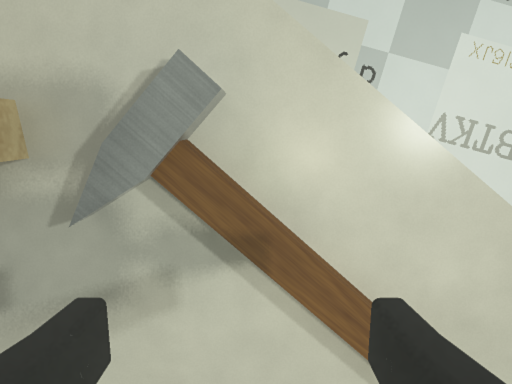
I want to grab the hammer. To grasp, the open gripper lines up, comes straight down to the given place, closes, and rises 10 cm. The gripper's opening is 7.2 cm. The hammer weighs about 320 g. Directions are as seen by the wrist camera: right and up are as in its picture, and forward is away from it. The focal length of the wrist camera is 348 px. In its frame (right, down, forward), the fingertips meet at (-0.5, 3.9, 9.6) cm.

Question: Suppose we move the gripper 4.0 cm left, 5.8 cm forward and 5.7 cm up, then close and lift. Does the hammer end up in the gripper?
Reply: Yes
